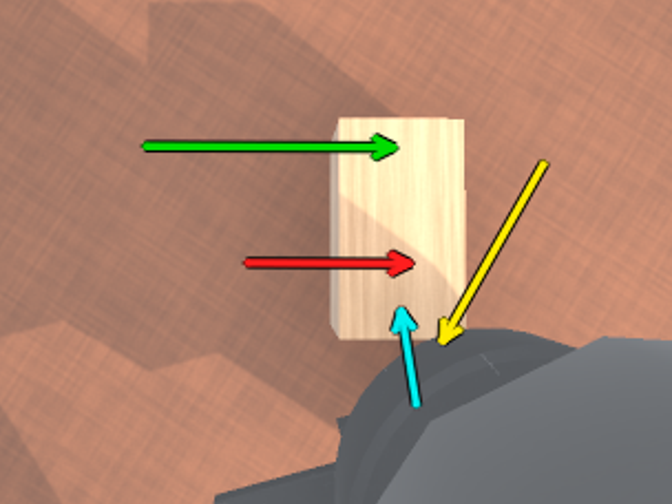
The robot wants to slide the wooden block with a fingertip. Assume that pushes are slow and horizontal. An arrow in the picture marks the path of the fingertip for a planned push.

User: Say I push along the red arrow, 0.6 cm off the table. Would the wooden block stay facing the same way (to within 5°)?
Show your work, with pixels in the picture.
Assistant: The push goes from (247, 262) to (409, 263).
In the picture, it goes mostly right.
The center of mass is at (391, 230). Projected to the push's height, it's at (384, 232).
The push's line passes below the center of mass.
Pushing right, below the center of mass, turns it counterclockwise.
Answer: No.
